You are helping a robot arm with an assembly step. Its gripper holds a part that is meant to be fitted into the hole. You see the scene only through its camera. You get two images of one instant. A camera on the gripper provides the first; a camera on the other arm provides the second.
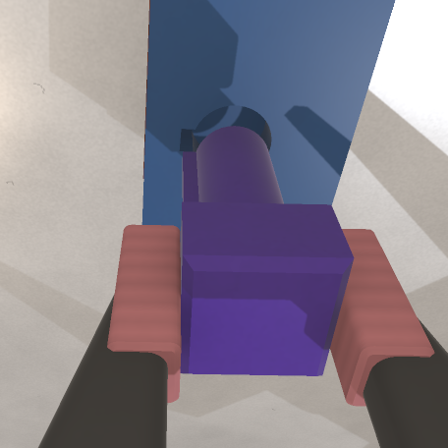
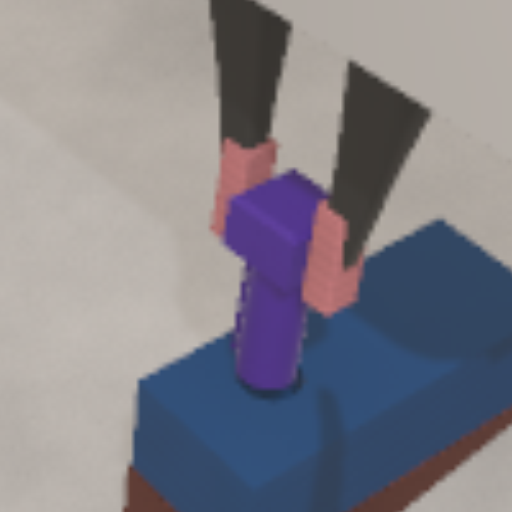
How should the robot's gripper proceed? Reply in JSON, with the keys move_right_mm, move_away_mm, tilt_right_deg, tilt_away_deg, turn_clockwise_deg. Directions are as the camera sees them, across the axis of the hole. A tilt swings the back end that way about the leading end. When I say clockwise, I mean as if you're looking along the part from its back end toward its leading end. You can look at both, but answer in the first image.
{"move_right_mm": 0.4, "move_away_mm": -1.4, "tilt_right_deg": -1, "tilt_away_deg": 4, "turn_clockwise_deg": 3}
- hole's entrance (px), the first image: (231, 143)
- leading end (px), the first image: (231, 161)
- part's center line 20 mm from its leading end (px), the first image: (244, 239)
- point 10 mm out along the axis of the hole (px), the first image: (237, 180)
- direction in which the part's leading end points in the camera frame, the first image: [0.01, -0.62, 0.79]
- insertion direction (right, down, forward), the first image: [0.00, -0.68, 0.74]
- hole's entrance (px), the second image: (270, 376)
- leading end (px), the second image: (265, 368)
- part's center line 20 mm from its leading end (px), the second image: (281, 274)
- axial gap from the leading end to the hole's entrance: 3 mm
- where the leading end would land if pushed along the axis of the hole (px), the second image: (263, 380)
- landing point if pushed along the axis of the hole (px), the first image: (230, 152)
